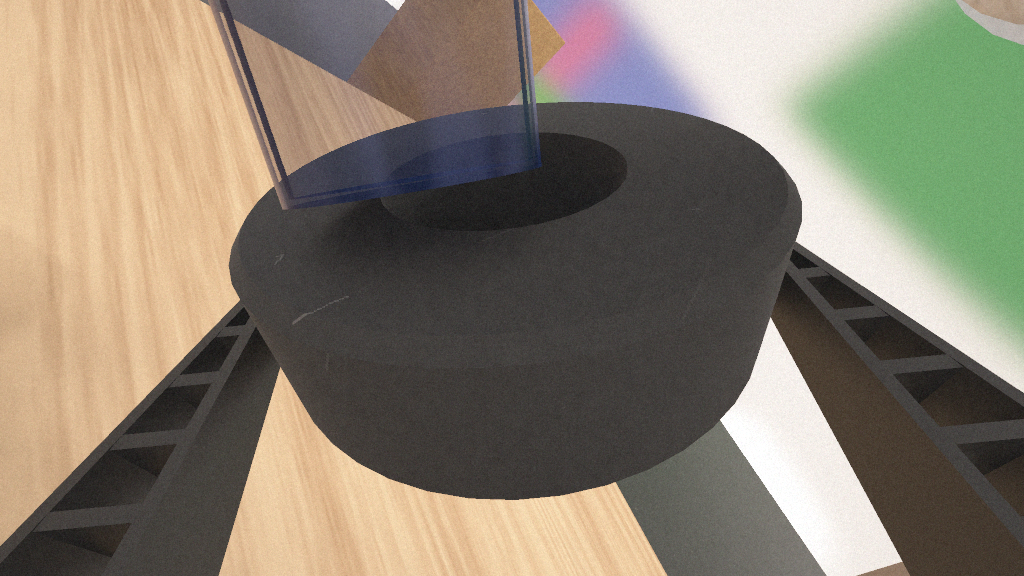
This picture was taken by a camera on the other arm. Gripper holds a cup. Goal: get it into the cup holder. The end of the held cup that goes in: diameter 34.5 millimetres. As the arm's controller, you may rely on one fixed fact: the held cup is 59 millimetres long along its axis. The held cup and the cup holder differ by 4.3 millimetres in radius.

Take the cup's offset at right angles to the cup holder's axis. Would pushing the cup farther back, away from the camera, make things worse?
No
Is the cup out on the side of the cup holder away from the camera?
No
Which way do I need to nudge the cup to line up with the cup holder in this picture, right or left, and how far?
Right, 13.3 mm
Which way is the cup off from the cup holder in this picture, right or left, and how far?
Left, 13.3 mm
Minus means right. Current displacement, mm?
13.3 mm
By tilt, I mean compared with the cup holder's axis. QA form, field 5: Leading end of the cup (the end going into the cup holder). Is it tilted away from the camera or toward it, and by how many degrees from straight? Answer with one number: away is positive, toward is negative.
-19°
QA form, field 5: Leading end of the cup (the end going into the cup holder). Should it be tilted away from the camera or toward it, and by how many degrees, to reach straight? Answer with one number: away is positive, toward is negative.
19°
